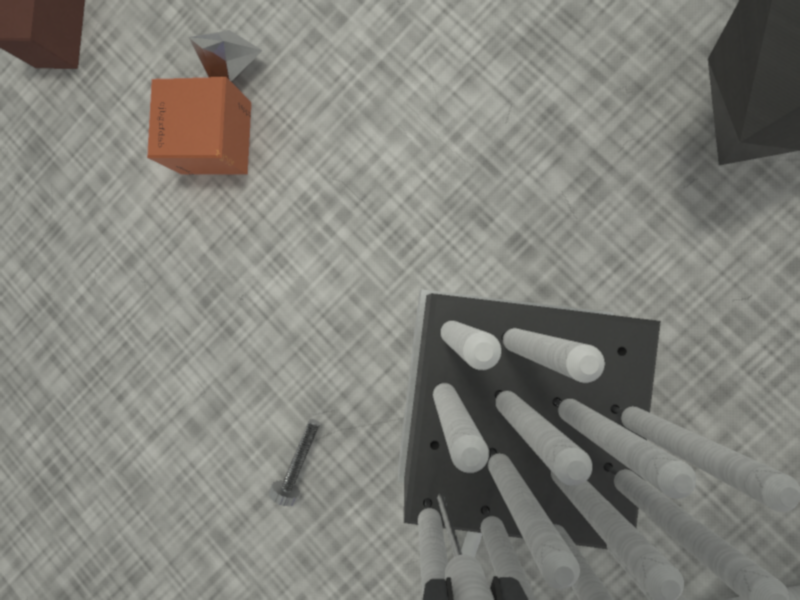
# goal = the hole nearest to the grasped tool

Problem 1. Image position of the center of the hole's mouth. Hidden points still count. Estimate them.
(434, 445)
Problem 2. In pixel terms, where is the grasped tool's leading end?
(439, 493)
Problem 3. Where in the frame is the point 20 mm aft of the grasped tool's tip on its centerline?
(451, 532)
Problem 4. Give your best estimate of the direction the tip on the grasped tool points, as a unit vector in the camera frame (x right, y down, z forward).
[-0.04, 0.01, 1.00]
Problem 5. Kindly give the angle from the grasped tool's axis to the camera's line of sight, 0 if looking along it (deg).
24.4
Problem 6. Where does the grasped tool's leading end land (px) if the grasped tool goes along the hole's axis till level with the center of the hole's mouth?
(432, 452)
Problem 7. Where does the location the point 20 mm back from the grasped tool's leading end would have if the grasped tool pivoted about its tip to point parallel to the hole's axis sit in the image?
(446, 532)
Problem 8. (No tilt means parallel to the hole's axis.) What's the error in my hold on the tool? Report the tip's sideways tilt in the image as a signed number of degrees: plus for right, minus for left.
-3.0°
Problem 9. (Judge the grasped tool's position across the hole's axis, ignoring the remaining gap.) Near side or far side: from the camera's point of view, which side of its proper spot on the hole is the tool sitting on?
Far side
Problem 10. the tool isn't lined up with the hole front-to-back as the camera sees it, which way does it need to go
forward, toward the camera
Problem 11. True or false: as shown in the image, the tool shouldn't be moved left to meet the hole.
True
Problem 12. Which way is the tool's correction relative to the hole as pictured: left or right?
Right
